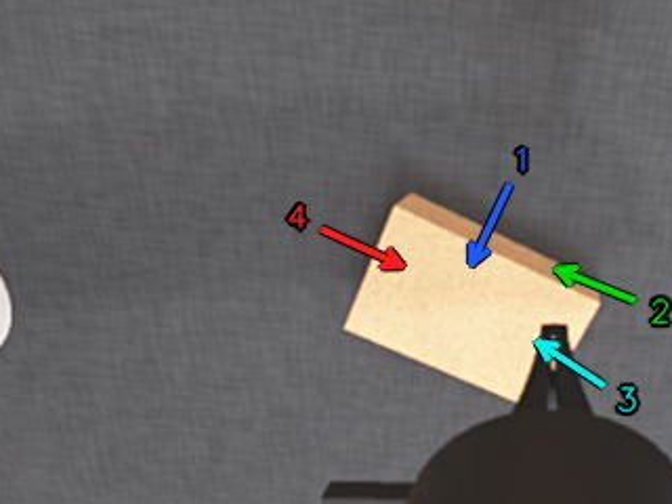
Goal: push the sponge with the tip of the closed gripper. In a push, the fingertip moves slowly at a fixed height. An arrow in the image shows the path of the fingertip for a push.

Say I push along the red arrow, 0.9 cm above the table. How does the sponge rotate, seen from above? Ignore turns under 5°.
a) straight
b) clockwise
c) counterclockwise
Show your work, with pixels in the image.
The push goes from (323, 230) to (401, 265).
In the image, it goes mostly right.
The center of mass is at (475, 303). Projected to the push's height, it's at (477, 299).
The push's line passes through the center of mass.
Pushing right, through the center of mass, slides it with almost no turn.
Answer: a
